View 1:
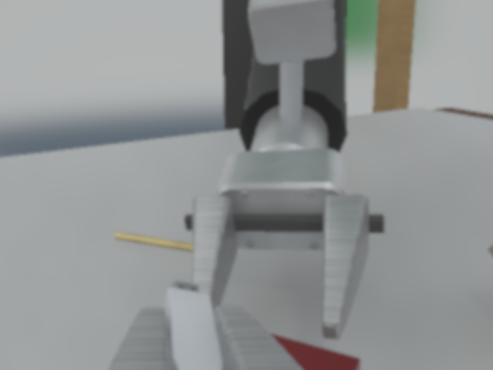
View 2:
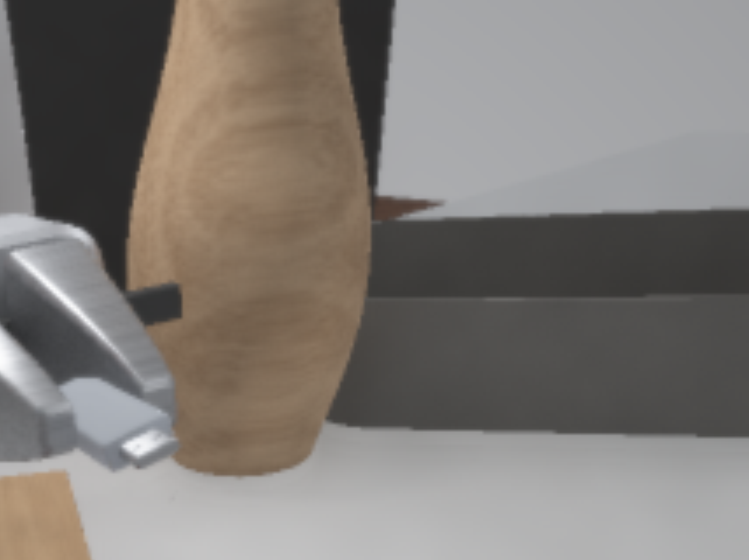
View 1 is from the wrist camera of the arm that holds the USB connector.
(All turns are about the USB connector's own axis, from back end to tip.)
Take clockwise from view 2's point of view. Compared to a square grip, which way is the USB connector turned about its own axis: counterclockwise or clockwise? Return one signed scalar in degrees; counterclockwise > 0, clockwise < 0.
14

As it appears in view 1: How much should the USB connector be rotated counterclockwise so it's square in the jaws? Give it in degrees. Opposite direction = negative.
14

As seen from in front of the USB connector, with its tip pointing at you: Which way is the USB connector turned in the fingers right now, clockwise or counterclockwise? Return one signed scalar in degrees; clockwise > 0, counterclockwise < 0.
-14

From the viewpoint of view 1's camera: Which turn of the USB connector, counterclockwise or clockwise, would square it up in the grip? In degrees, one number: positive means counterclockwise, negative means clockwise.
14
